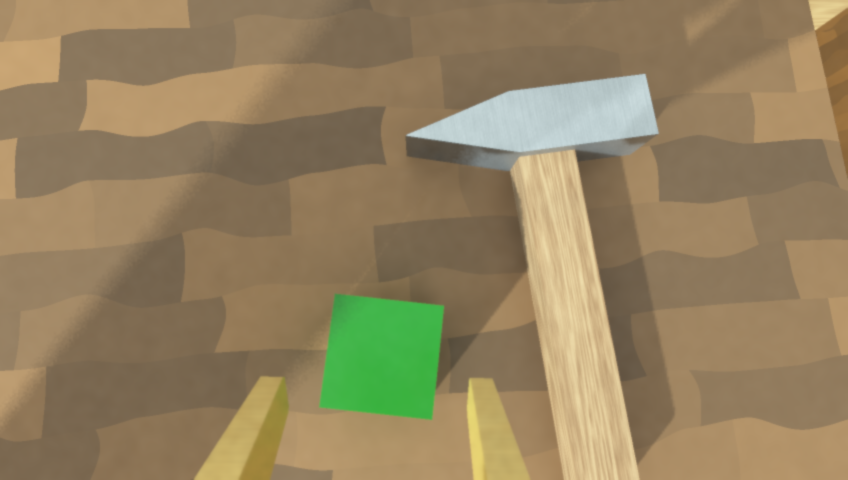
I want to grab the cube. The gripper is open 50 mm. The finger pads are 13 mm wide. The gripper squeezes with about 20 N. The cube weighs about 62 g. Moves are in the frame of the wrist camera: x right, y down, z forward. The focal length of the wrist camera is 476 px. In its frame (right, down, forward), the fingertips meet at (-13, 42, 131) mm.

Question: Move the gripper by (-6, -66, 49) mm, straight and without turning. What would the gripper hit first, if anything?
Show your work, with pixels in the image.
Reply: Path of the gripper's tip: (377, 392) to (375, 177)
Height above the table: 83 mm to 44 mm
Nothing is in the way.
Answer: Nothing

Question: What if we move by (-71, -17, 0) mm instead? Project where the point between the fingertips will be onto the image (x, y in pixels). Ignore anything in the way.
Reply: (121, 331)

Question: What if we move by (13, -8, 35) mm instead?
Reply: (423, 337)

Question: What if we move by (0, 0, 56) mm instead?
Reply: (391, 346)

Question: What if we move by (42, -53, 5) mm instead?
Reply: (526, 200)

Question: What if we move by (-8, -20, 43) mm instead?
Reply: (366, 299)

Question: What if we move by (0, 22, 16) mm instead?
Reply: (382, 446)

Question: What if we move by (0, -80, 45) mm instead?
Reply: (389, 137)

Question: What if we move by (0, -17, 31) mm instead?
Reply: (386, 314)
